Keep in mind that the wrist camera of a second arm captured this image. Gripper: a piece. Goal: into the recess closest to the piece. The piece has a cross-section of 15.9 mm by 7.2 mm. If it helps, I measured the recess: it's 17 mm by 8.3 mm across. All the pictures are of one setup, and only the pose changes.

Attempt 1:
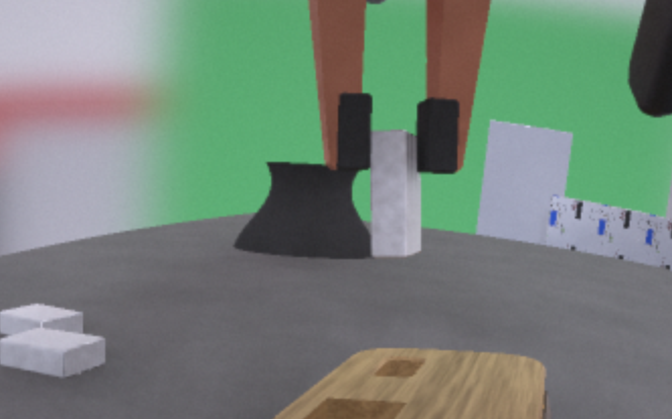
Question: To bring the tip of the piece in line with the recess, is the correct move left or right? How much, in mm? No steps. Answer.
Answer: 0.1 mm right
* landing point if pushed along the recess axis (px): (398, 366)

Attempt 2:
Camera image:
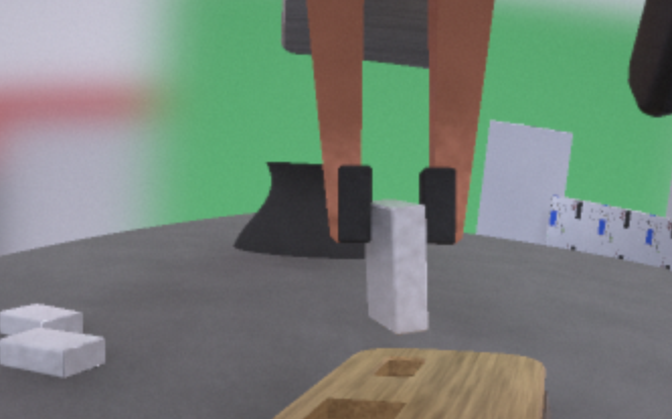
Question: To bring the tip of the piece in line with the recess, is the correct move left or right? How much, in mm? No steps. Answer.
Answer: 0.3 mm right
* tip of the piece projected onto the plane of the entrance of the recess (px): (397, 368)
